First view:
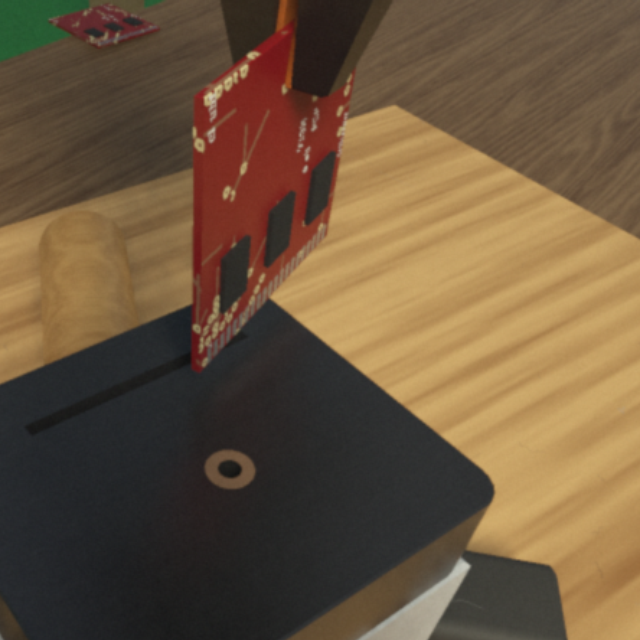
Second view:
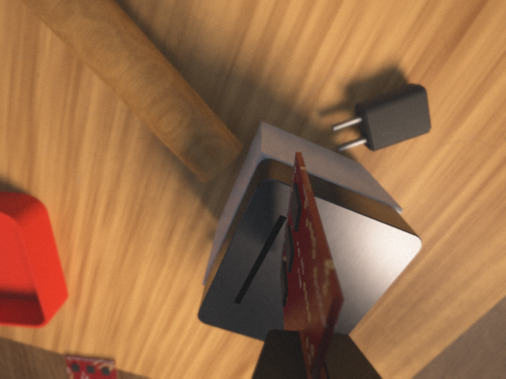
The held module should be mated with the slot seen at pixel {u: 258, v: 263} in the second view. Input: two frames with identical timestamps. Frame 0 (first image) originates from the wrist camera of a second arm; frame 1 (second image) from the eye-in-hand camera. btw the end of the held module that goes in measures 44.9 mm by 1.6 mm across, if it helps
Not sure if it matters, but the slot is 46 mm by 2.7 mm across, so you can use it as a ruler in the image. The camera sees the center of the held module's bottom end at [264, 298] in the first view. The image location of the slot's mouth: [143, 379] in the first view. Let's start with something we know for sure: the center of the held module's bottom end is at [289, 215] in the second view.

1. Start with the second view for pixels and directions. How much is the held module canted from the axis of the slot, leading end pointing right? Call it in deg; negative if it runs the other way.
+1
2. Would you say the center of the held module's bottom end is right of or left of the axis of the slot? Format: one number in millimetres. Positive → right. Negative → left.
+11.9
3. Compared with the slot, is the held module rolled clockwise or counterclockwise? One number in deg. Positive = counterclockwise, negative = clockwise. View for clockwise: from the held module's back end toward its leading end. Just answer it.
+19
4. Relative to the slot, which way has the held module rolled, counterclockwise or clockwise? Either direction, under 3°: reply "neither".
Counterclockwise
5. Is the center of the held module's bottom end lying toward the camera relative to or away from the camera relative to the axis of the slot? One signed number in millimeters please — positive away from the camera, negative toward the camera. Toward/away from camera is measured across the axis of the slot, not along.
-24.4
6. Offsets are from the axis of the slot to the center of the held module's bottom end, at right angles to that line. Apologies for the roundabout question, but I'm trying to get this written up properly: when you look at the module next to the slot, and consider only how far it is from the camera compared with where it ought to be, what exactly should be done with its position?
Move it farther from the camera
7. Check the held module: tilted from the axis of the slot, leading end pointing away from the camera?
No
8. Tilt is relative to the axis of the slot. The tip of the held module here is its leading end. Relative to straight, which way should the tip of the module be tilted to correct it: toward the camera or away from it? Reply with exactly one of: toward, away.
away
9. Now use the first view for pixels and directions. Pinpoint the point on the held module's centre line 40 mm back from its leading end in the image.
[286, 88]
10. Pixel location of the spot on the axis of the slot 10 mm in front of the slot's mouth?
[143, 335]
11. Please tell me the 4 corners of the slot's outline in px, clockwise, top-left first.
[23, 426], [239, 329], [248, 337], [31, 436]
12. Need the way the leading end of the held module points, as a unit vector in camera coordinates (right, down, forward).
[0.03, 0.61, 0.79]
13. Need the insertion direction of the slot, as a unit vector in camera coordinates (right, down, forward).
[-0.02, 0.67, 0.74]
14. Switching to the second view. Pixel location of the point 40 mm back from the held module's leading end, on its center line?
[305, 335]
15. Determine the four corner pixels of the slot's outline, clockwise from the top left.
[280, 214], [287, 217], [239, 304], [233, 302]
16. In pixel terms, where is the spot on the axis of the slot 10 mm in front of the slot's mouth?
[257, 282]
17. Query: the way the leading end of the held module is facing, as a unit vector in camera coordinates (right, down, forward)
[0.02, -0.51, 0.86]
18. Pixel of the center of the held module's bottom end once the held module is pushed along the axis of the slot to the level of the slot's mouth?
[287, 206]
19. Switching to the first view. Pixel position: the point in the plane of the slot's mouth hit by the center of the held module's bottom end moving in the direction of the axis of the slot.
[259, 324]
